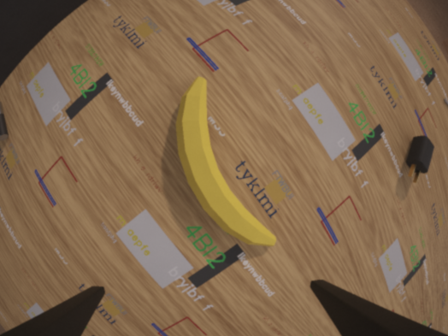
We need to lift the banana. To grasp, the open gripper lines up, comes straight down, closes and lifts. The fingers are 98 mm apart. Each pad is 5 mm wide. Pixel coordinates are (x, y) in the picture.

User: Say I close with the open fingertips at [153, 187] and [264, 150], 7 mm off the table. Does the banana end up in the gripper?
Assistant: Yes
